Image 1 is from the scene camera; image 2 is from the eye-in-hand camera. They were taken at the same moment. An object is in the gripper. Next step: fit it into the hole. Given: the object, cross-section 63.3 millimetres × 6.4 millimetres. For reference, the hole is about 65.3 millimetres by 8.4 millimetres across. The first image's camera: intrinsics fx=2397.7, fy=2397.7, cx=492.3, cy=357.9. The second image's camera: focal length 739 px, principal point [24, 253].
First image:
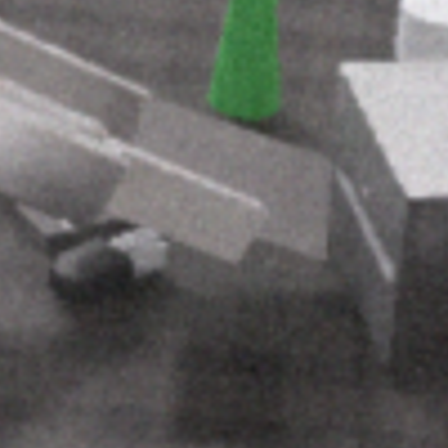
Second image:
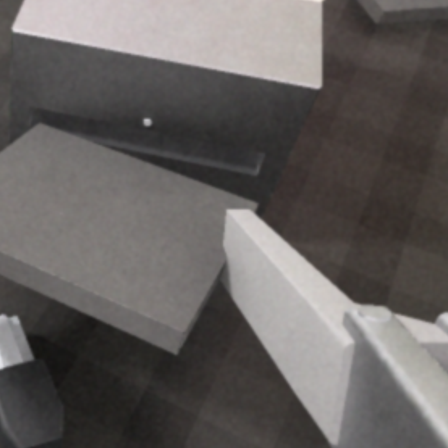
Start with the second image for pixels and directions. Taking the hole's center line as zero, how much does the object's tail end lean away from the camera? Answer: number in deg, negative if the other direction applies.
-16
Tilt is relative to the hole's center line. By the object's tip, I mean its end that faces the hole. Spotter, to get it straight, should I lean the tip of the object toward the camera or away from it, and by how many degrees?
Toward the camera, 16°
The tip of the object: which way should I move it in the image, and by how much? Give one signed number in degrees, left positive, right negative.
16°
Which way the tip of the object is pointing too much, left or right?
It points too much to the right.
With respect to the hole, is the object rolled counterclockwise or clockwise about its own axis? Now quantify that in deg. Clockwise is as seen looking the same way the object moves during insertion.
Counterclockwise, 1°
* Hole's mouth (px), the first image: [362, 211]
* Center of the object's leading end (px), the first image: [325, 217]
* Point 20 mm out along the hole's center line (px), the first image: [295, 214]
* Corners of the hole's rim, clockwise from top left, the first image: [336, 143], [393, 259], [390, 284], [334, 168]
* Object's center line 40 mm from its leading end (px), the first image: [193, 172]
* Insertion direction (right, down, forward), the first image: [0.95, -0.06, 0.32]
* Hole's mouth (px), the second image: [143, 141]
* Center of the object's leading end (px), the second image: [141, 171]
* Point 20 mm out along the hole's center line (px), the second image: [131, 191]
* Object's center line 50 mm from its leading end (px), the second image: [58, 261]
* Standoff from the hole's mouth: 11.4 mm
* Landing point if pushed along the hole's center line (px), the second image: [147, 143]
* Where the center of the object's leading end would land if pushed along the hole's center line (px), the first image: [363, 215]
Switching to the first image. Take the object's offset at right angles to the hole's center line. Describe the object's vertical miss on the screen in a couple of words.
Too far down
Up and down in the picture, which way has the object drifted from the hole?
Down
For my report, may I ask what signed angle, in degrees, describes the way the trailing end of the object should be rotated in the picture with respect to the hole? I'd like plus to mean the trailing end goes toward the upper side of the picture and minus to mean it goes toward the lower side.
-21°
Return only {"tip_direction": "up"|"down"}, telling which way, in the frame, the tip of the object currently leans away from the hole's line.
{"tip_direction": "down"}
